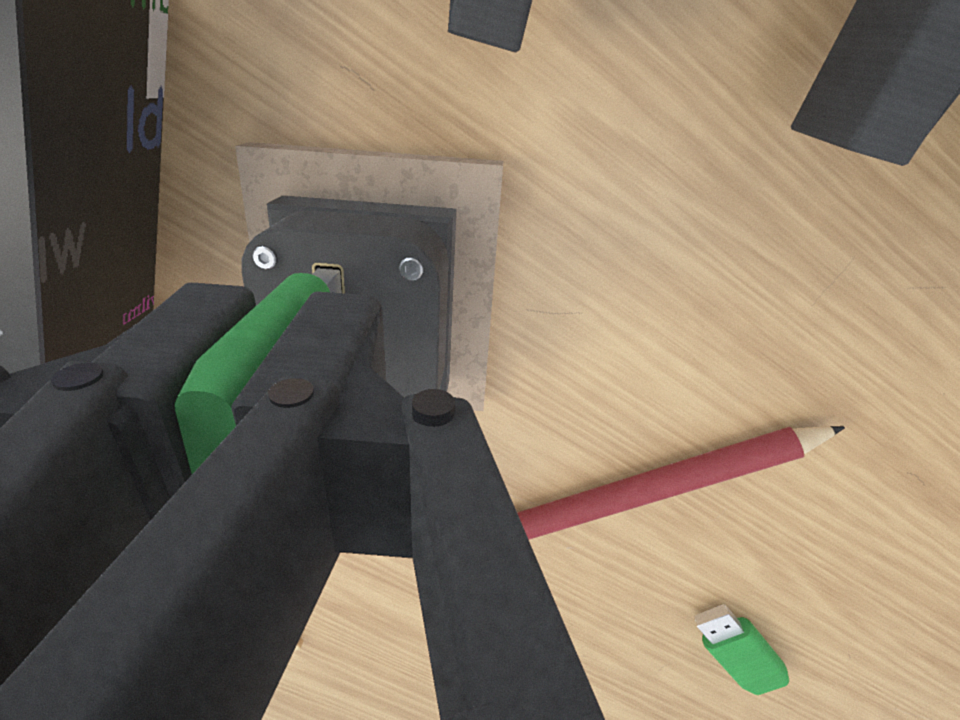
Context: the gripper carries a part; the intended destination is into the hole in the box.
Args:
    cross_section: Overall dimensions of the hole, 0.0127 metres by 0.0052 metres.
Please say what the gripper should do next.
It's lined up and straight, so guide it straight in.
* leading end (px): (330, 298)
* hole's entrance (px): (329, 296)
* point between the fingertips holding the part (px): (291, 349)
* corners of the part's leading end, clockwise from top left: (316, 268), (340, 269), (344, 327), (321, 325)
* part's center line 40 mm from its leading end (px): (240, 411)
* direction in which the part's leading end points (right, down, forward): [0.05, -0.48, 0.87]
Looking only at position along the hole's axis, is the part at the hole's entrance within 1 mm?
yes
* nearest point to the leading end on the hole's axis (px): (329, 297)
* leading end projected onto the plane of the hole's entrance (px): (331, 298)
